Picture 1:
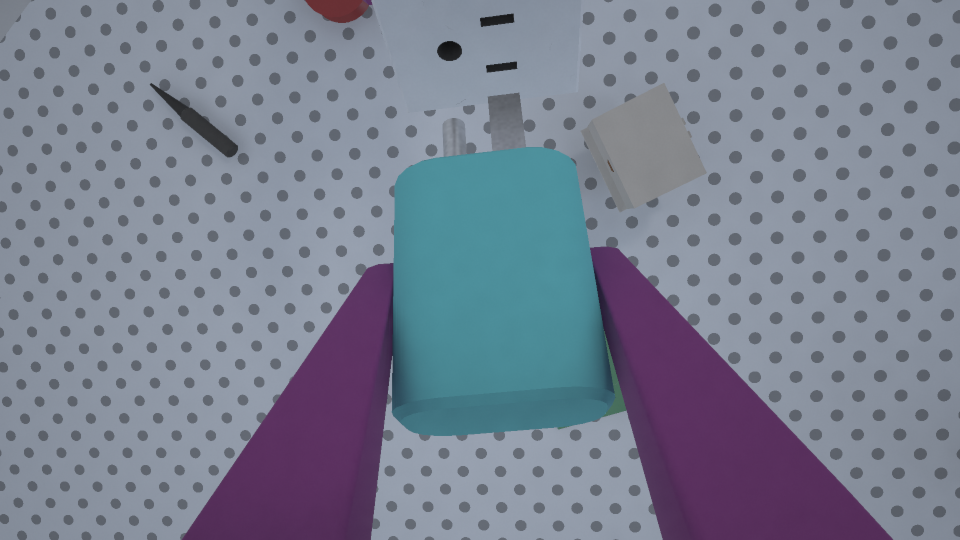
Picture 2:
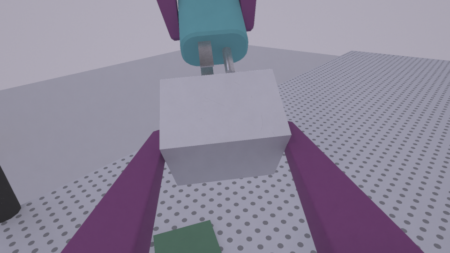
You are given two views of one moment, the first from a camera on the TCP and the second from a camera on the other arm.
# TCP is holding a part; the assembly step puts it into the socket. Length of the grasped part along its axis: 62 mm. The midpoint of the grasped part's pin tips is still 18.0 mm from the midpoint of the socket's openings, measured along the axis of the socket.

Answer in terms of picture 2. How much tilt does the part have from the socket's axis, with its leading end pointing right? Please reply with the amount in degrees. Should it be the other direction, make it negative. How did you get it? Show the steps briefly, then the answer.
Leading end at [218, 74]
50 mm back along its center line: [209, 9]
If it were straight, that would be at [209, 9]
The difference has a component of 0.1 px right
At about 1.73 px/mm, that's 0.1 / 1.73 = 0.1 mm
Its rear end leans asin(0.1 / 50) = 0° that way
Final answer: 0
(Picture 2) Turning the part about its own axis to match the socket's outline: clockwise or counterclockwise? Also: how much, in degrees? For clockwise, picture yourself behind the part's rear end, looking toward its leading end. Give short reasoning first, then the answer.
Across its leading end, its midline runs from [201, 76] to [235, 73]
Matched to the socket, that would run from [201, 76] to [235, 73]
So it's rolled about 0°
Final answer: 0 deg
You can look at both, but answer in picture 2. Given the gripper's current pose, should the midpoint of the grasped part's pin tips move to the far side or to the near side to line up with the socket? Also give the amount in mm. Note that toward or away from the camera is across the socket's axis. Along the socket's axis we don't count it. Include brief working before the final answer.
Picture 2: leading end at [218, 74], socket at [222, 101]
Picture 1: leading end at [481, 120], socket at [476, 47]
Let g be the gap along the axis, d the offset away from picture 2's camera, and s the offset to the right in picture 2
s ≈ 0.1 mm
In picture 2 it looks 12.7 mm out along the axis: 0.81 g - 0.59 d = 12.7
In picture 1 it looks 14.2 mm out along the axis: 0.66 g + 0.75 d - 0.02 s = 14.2
Solving: g = 18.0 mm, d = 3.1 mm
Final answer: Near side, 3.1 mm
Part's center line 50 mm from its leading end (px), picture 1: [499, 348]
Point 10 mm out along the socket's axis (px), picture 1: [478, 81]
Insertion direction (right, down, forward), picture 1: [-0.06, -0.89, 0.46]
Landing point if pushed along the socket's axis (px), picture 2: [222, 105]
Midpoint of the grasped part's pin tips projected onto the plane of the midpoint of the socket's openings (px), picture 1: [476, 59]
